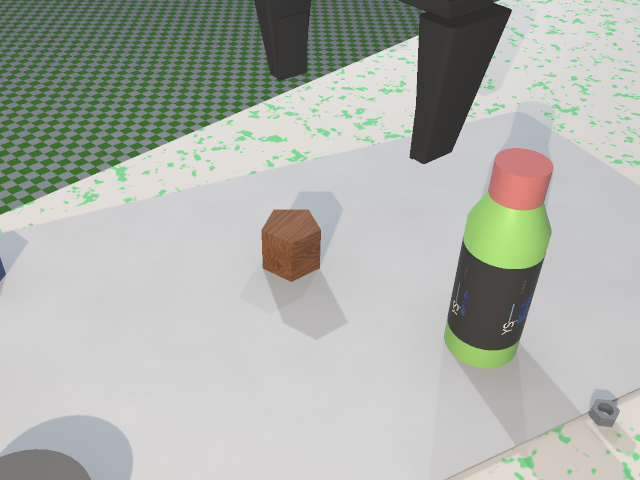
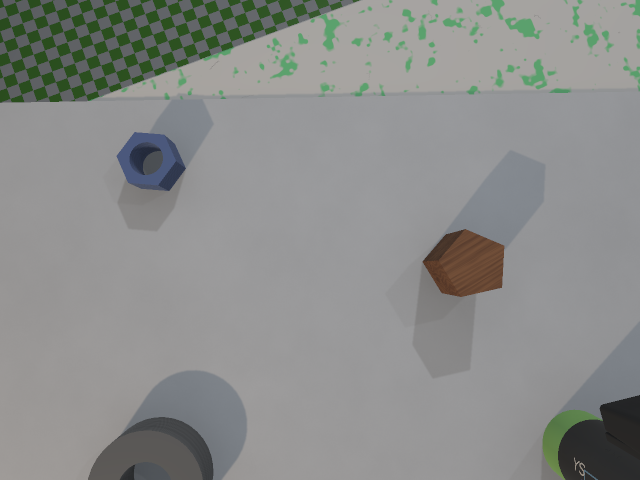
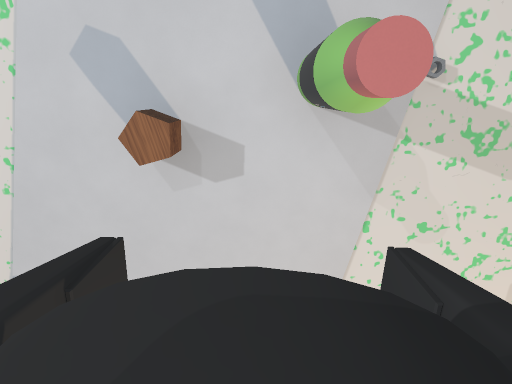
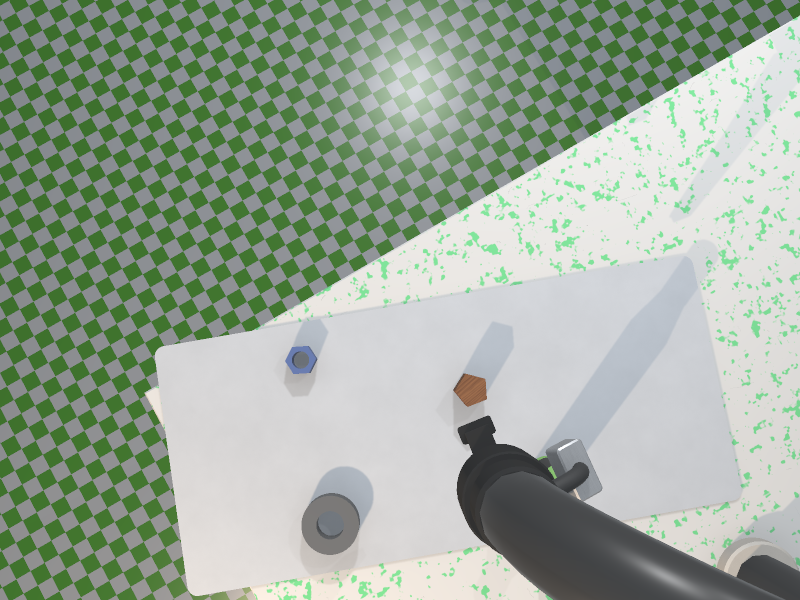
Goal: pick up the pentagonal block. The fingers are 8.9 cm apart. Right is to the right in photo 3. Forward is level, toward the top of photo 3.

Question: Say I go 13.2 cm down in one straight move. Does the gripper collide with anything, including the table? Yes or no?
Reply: No
